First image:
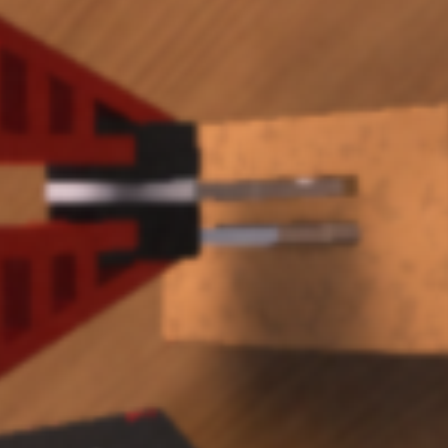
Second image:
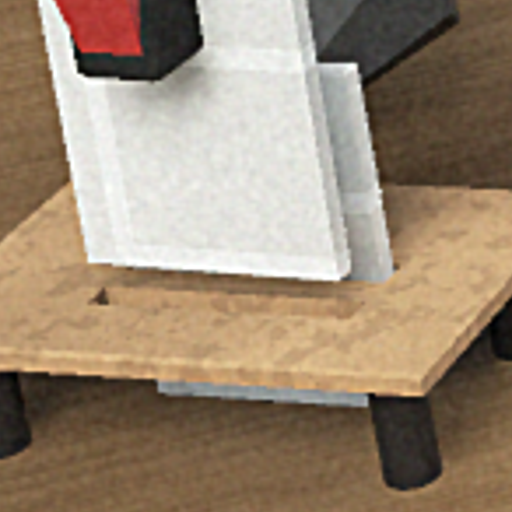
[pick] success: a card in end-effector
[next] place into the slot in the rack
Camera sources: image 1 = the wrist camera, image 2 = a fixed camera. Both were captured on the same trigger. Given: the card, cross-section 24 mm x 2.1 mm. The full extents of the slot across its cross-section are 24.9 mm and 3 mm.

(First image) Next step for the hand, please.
It's lined up and straight, so push it straight in.
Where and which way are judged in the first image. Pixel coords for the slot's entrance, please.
(283, 188)
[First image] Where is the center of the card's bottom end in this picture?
(270, 188)
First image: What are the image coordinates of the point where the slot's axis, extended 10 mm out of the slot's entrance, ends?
(241, 187)
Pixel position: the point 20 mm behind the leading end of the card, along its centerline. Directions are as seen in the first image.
(179, 190)
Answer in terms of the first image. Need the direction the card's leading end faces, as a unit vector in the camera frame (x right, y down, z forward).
[0.66, -0.01, 0.75]
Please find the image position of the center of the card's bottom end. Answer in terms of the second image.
(219, 267)
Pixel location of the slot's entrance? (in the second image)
(226, 302)
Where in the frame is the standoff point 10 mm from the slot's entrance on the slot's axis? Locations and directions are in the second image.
(204, 196)
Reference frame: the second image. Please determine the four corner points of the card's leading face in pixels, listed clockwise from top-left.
(89, 264), (102, 253), (351, 271), (339, 283)
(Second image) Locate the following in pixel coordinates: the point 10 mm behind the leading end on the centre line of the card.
(199, 159)
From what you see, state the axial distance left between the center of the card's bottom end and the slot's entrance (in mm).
3 mm
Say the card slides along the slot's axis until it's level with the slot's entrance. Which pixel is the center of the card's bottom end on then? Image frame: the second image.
(226, 302)
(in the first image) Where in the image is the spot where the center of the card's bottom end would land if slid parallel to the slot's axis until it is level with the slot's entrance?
(283, 188)
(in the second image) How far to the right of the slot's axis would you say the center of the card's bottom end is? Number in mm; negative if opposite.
0
